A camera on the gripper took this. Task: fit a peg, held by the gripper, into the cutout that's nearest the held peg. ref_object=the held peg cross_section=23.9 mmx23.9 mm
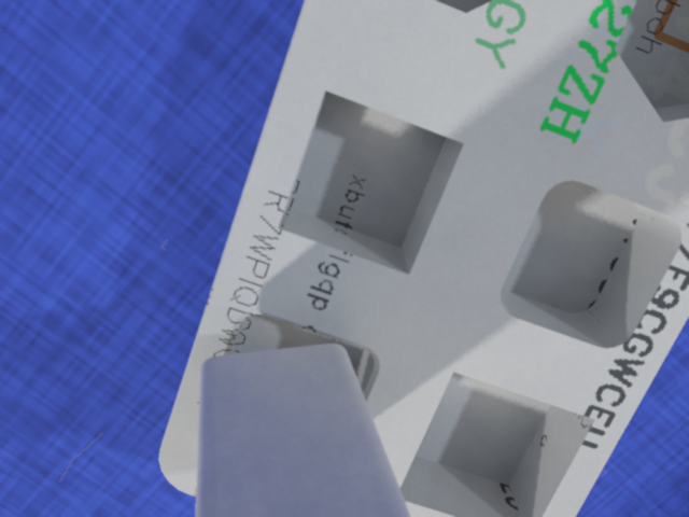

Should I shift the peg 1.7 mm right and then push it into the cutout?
No. Swing the peg's rear end 11.9° left and 2.5° towards the camera, pivoting on its tip. Roll it 21.4° clockwise, as seen from its rear end. Then make that move, and slide it straight in.

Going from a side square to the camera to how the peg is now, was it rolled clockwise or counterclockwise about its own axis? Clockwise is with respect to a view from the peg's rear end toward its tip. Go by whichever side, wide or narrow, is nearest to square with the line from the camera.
clockwise
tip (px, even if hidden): (277, 407)
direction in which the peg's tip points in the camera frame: [-0.21, -0.37, 0.91]
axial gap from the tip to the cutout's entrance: 5.8 mm
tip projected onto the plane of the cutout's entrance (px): (281, 391)
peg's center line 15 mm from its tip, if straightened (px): (267, 459)
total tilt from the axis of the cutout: 12.2°
